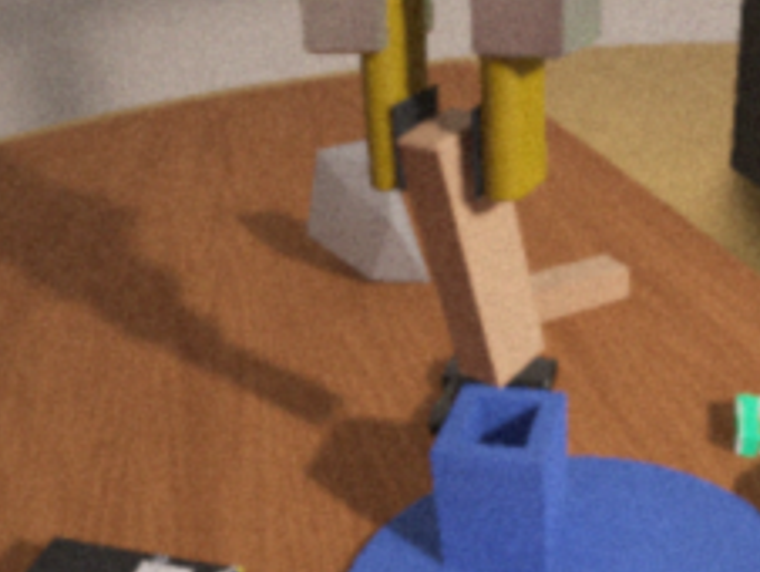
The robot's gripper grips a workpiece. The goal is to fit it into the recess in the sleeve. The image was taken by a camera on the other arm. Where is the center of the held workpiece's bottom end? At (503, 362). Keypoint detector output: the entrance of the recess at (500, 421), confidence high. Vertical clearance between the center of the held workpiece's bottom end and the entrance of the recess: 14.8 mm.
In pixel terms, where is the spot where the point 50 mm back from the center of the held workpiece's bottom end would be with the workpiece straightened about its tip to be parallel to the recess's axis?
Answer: (495, 182)
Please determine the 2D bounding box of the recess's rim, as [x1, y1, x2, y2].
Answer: [457, 396, 541, 448]
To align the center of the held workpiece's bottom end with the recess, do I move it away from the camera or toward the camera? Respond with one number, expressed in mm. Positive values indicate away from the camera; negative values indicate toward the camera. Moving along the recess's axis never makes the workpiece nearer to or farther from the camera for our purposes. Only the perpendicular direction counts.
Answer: -5.7
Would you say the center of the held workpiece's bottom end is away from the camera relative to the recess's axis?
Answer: Yes
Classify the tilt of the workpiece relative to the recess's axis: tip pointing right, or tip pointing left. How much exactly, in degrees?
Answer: Right, 9°
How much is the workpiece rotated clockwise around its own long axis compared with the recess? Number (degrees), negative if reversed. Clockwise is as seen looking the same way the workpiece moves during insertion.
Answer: 28
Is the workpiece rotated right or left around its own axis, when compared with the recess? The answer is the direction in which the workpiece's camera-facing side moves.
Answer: Left
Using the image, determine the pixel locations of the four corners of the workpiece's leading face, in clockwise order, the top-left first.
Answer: (466, 374), (505, 338), (540, 351), (500, 387)
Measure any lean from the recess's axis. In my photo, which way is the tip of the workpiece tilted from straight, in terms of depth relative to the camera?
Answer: Away from the camera
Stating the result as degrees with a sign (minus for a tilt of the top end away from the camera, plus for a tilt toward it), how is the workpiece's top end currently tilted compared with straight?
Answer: +8°
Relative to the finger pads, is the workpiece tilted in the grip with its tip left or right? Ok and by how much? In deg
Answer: Right, 5°
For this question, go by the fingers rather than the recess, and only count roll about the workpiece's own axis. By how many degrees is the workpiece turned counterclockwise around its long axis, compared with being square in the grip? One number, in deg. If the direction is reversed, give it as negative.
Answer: -18
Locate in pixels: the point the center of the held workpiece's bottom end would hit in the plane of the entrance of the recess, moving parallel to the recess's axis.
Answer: (505, 409)
